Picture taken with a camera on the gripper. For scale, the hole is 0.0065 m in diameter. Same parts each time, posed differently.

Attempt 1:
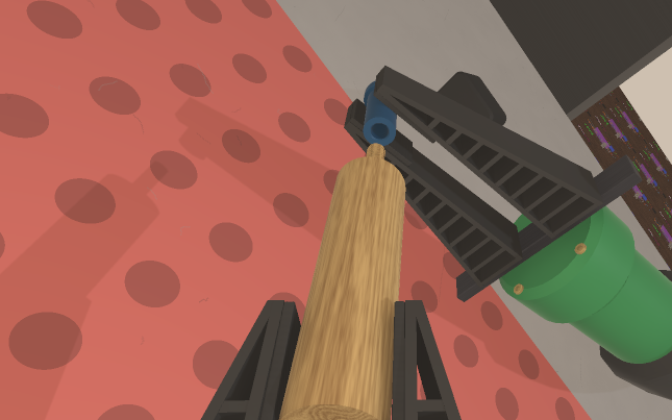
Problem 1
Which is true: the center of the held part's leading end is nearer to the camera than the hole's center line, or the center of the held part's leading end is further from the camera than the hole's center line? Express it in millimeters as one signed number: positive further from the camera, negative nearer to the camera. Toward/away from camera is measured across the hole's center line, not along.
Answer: -5
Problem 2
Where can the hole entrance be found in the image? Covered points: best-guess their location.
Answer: (379, 132)

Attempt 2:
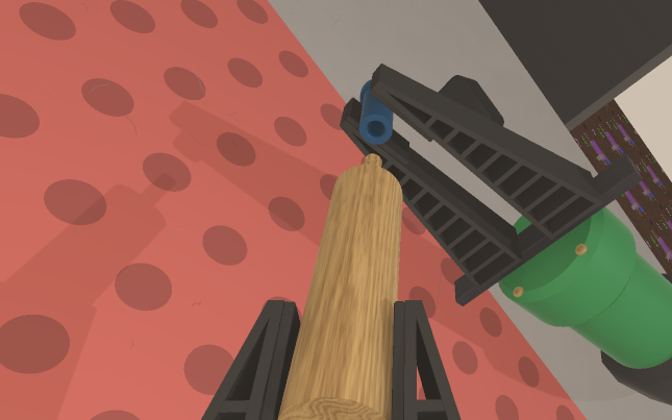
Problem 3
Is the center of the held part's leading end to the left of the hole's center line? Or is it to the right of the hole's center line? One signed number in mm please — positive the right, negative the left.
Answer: 0
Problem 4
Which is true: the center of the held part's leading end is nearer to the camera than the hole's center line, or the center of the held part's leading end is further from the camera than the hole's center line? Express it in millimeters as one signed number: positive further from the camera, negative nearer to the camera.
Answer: 1
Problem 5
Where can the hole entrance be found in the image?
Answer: (375, 129)

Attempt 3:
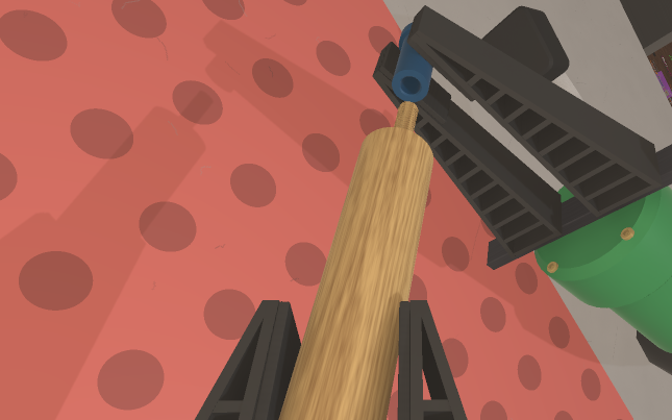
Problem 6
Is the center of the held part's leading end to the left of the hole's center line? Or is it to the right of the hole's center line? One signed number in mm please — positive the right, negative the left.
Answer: 1
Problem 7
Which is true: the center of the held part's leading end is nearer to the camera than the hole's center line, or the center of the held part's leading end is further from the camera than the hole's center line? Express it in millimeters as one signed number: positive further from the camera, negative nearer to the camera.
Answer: -1
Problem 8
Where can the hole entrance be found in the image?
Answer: (410, 86)

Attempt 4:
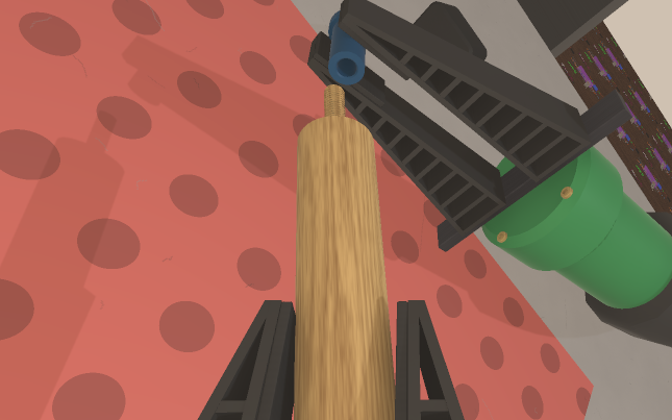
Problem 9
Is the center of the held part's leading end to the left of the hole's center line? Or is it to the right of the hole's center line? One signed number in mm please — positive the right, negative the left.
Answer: -3
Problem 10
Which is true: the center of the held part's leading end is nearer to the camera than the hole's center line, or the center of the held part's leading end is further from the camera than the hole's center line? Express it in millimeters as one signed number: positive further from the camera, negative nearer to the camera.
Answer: -4
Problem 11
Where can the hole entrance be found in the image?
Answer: (346, 68)

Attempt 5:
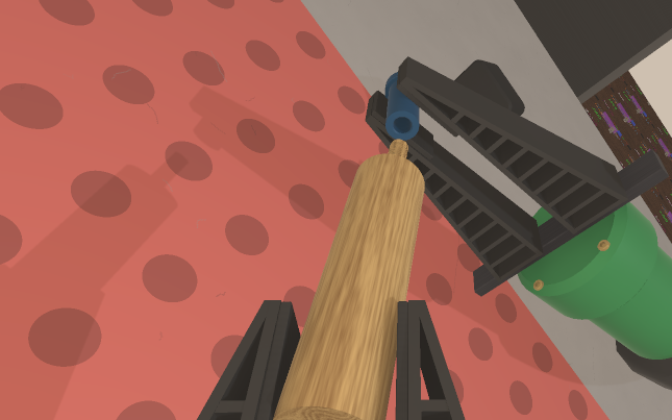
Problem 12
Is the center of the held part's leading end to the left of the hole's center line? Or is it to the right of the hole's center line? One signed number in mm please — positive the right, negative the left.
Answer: -1
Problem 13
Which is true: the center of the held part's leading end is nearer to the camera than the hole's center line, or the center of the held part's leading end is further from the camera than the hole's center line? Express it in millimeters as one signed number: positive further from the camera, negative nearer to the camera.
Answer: -3
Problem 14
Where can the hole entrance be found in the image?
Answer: (402, 126)

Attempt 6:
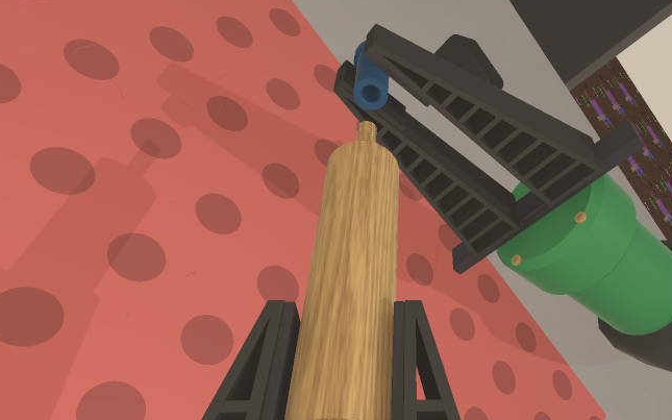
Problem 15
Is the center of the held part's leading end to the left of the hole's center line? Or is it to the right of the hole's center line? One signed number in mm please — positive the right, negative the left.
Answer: 0
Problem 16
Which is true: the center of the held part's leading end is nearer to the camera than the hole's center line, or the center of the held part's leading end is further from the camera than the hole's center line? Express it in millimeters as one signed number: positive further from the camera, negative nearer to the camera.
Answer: 0
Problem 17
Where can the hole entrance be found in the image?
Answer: (370, 94)

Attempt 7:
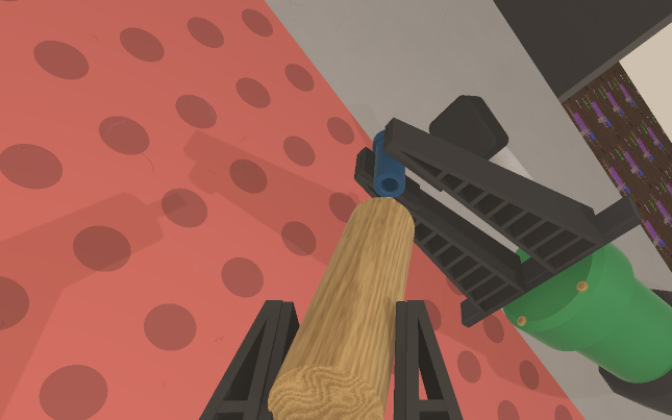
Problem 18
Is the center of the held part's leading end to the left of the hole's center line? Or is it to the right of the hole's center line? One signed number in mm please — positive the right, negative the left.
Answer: 0
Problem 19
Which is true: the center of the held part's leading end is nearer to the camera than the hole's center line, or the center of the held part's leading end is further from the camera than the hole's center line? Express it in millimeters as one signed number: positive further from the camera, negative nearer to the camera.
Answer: -4
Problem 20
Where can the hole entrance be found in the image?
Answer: (389, 186)

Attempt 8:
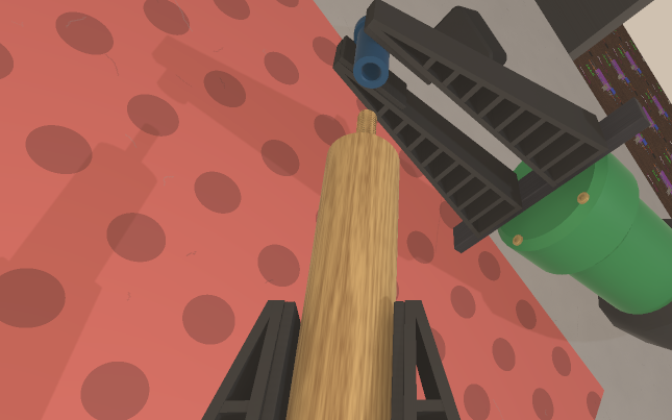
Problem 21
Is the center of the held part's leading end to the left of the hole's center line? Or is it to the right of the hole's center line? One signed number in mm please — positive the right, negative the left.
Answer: 0
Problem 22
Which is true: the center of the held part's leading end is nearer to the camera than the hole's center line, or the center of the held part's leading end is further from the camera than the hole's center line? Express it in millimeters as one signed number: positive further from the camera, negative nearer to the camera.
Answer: 2
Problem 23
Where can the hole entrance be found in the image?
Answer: (370, 72)
